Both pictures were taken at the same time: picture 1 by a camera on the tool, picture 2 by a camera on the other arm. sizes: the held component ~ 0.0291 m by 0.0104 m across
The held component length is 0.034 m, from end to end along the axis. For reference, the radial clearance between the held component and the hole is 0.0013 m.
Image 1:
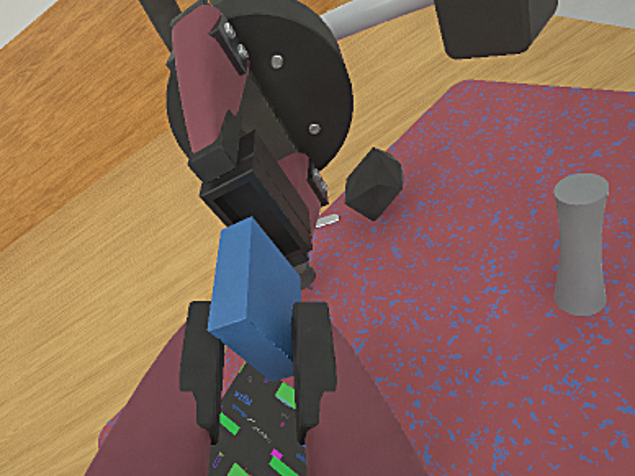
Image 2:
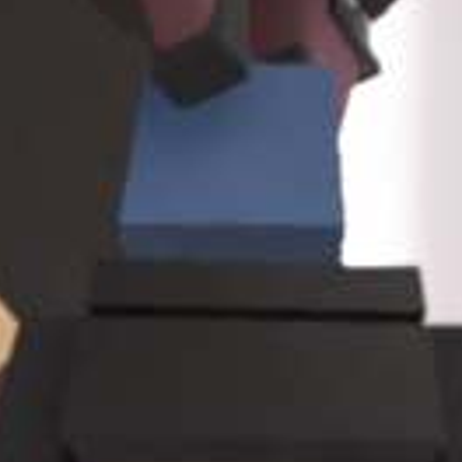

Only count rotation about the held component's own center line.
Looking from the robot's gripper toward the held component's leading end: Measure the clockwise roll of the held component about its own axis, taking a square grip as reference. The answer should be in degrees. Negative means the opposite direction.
-31.5

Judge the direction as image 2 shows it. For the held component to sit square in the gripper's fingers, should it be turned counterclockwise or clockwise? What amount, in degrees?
31.5 degrees counterclockwise

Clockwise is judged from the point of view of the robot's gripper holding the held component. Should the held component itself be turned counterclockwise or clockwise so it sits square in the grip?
clockwise
